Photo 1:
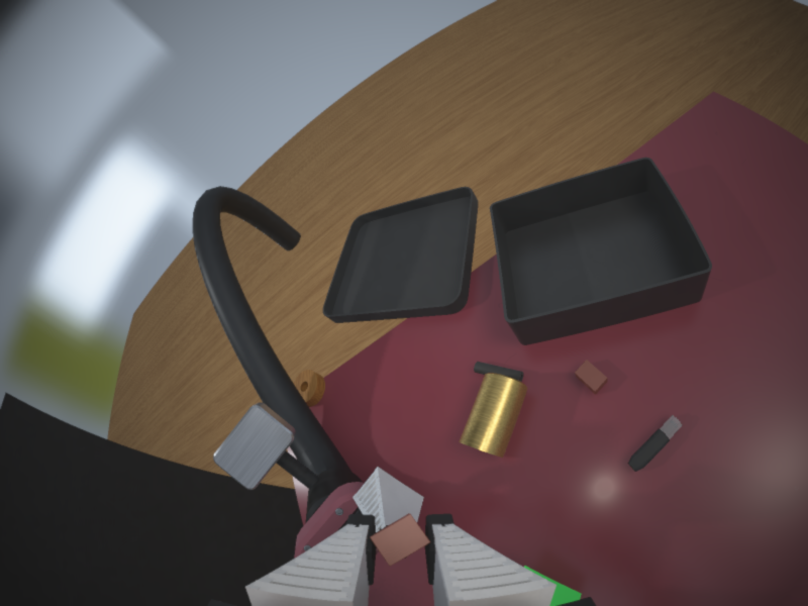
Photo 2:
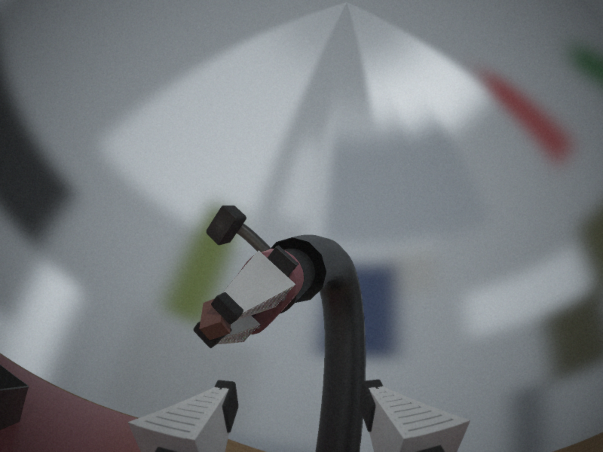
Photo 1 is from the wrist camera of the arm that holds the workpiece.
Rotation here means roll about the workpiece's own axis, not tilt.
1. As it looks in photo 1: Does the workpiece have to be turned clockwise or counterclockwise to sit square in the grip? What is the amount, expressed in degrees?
clockwise, 32.0°

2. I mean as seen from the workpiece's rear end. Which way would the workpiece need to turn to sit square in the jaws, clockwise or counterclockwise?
clockwise

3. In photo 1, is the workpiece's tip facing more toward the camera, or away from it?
away
